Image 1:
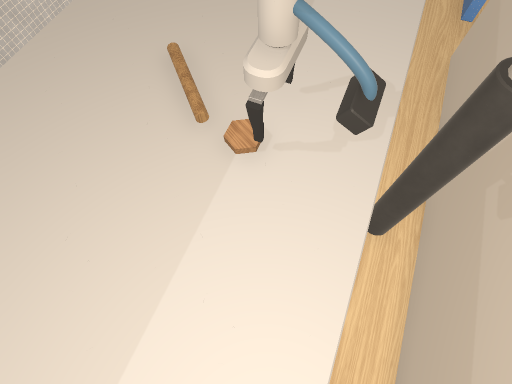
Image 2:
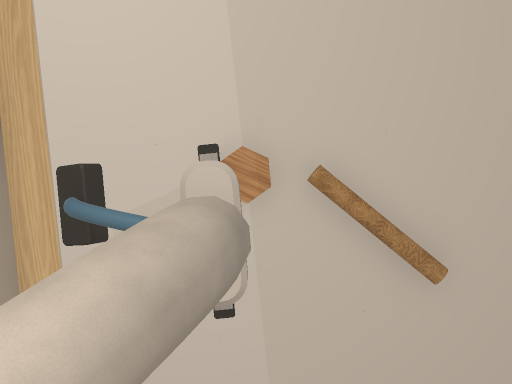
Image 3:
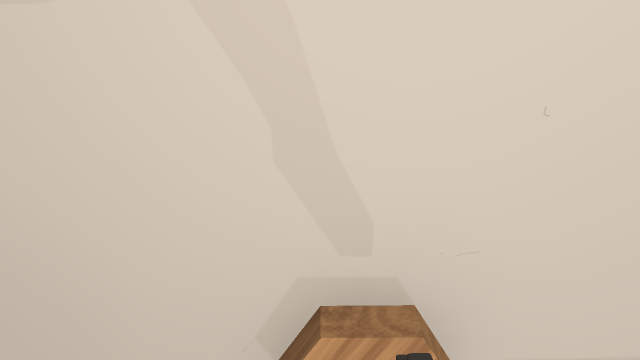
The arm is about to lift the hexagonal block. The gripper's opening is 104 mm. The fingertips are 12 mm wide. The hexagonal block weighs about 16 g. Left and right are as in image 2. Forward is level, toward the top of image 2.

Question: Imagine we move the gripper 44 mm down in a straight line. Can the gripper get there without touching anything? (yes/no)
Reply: no
